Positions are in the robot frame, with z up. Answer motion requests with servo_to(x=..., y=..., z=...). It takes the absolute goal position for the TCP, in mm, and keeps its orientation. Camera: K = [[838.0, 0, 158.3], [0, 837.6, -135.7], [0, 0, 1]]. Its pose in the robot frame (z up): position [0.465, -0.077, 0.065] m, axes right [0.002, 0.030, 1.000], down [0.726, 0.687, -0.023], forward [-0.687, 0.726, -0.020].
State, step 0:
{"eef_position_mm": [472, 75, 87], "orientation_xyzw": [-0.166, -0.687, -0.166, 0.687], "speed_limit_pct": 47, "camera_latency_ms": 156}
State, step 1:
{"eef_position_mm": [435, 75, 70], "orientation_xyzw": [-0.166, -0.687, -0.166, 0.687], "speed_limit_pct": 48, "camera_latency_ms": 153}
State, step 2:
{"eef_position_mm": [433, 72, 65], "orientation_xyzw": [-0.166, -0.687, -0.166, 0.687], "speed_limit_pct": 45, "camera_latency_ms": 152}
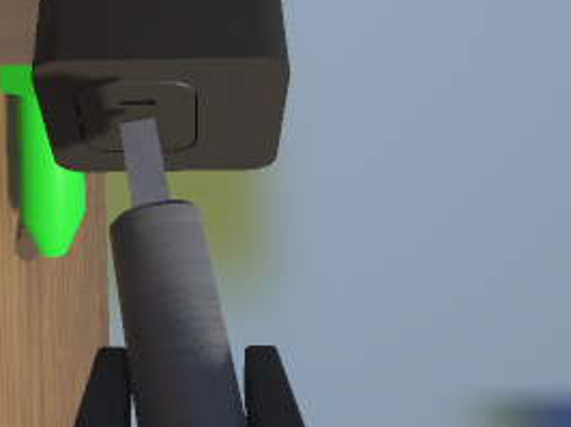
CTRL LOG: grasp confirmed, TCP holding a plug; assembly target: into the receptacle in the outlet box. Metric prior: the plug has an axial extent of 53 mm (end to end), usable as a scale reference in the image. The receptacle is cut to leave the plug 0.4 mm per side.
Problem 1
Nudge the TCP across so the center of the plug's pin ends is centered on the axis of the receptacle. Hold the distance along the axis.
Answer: servo_to(x=433, y=84, z=64)
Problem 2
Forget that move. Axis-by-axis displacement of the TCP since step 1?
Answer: [-2, -3, -5]
